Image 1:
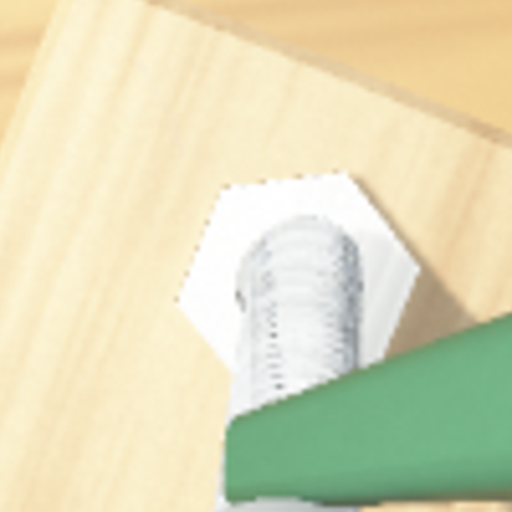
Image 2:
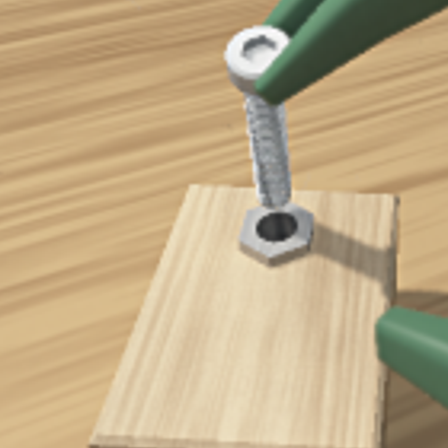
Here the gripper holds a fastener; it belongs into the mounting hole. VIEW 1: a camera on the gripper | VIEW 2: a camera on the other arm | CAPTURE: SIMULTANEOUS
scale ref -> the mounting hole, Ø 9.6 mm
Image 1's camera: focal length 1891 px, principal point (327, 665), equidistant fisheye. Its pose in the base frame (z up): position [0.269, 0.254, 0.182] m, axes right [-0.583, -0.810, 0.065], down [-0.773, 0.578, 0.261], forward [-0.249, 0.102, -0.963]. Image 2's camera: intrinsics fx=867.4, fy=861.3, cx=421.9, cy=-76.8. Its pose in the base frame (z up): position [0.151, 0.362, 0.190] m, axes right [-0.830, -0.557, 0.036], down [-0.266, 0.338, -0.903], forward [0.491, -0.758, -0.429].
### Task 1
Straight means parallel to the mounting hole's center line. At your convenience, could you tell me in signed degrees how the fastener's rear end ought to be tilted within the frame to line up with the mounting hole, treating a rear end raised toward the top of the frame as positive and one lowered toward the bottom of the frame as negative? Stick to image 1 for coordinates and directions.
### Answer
+18°
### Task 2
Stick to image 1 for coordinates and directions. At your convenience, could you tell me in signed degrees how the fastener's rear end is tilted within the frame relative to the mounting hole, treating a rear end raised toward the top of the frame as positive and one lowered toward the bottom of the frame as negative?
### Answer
-18°
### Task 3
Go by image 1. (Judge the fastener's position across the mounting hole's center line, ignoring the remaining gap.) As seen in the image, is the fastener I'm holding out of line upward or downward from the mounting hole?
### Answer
upward
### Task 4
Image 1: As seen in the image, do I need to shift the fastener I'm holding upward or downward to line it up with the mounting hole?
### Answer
downward
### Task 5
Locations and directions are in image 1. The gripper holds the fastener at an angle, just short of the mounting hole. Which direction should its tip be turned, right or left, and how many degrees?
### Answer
Left, 5 degrees
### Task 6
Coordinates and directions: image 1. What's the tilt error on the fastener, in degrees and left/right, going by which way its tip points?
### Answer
5° right
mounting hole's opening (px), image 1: (298, 285)
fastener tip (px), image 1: (306, 264)
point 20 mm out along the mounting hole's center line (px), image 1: (314, 304)
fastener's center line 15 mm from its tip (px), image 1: (299, 347)
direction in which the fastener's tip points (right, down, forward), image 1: [0.02, -0.54, 0.84]
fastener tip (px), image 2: (274, 194)
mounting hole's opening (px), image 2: (276, 226)
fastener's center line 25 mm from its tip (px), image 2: (268, 134)
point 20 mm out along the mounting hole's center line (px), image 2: (273, 158)
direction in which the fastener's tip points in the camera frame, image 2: [-0.06, 0.72, 0.69]
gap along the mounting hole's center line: 7.8 mm
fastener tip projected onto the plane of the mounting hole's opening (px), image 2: (275, 220)
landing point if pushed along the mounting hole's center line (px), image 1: (300, 259)
